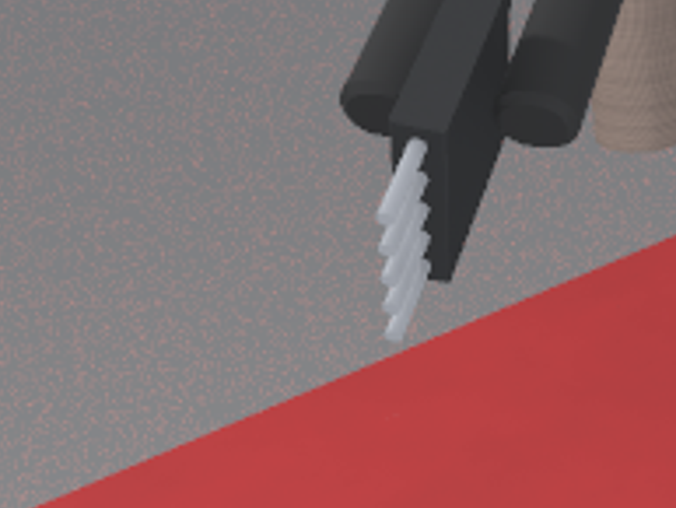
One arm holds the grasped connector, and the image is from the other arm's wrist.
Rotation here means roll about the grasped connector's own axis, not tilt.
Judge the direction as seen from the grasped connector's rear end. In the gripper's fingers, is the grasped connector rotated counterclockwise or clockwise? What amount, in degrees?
Counterclockwise, 11 degrees

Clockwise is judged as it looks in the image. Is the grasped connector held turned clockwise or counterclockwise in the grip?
Clockwise

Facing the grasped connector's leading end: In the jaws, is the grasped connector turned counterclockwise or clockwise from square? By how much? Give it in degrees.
Clockwise, 11 degrees

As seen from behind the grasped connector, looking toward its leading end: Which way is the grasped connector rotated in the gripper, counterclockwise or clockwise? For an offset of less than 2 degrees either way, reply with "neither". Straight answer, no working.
Counterclockwise

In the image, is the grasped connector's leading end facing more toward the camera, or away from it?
Toward
